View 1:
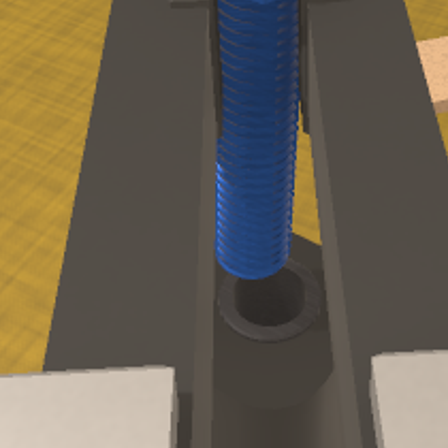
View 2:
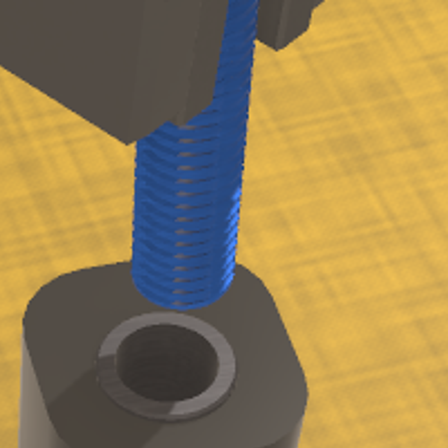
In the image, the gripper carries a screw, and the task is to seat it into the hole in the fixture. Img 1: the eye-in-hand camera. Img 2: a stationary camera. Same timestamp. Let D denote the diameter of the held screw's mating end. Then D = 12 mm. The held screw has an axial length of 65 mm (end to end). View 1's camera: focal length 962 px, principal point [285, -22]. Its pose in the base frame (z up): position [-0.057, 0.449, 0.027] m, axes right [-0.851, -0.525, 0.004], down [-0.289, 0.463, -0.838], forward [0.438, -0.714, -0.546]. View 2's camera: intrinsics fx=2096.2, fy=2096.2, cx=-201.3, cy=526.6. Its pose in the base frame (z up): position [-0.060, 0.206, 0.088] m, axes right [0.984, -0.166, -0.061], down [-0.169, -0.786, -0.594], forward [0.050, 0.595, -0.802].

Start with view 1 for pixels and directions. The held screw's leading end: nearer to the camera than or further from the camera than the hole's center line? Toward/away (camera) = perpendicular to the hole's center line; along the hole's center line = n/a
nearer
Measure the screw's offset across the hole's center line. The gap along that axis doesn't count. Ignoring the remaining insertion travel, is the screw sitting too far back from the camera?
No.
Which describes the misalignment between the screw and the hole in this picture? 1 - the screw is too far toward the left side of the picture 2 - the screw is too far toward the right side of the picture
1
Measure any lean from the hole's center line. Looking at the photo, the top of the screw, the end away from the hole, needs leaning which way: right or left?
left
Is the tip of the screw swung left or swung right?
It's swung left.
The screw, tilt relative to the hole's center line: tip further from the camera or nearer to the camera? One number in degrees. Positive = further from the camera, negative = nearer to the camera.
1
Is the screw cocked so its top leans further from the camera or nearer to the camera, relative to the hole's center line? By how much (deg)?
nearer, 1 deg
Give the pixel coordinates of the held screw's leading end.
[252, 250]
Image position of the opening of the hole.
[269, 294]
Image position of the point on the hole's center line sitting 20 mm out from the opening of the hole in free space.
[269, 208]
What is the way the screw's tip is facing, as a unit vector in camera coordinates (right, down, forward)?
[-0.04, 0.82, 0.56]
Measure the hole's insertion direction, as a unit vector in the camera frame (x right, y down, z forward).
[0.00, 0.84, 0.55]
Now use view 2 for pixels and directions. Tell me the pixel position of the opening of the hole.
[166, 362]
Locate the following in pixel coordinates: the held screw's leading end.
[182, 274]
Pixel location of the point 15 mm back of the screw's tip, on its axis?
[188, 180]
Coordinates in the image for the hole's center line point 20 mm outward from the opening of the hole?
[180, 244]
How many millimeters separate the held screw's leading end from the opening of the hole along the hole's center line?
12.2 mm
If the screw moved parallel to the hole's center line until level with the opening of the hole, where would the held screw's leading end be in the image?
[173, 344]
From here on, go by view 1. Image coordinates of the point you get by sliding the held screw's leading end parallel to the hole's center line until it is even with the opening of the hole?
[253, 301]
